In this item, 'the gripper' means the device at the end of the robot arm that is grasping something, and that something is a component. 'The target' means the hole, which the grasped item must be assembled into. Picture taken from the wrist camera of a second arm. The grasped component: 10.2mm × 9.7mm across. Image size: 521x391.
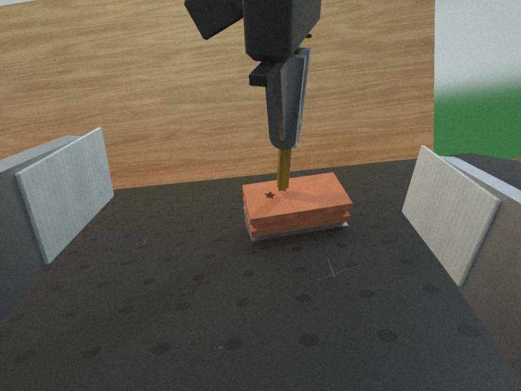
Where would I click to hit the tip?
[282, 188]
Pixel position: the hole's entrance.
[270, 195]
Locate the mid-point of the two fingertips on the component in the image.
[285, 143]
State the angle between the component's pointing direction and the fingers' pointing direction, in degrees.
3
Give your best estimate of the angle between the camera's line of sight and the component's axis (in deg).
52
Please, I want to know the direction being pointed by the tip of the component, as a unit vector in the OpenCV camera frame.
[-0.01, 0.78, 0.63]
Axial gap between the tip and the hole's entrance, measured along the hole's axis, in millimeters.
5.8 mm
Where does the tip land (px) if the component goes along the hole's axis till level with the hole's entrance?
[282, 193]
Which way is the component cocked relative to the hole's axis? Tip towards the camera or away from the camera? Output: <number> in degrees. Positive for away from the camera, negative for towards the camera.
-1
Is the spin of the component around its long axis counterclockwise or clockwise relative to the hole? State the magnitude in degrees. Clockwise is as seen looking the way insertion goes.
Unclear from this view: somewhere between 26 degrees clockwise and 6 degrees counterclockwise. I'd look again from closer, or from another side.
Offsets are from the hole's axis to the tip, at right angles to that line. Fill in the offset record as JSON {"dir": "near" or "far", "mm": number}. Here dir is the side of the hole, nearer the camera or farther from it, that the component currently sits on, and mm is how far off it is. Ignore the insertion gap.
{"dir": "far", "mm": 2.5}
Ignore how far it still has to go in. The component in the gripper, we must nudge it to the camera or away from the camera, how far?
To the camera, 2.5 mm.
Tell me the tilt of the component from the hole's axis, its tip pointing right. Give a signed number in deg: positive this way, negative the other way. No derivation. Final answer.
-2
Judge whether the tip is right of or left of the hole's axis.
Right
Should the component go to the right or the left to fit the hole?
It should go to the left.
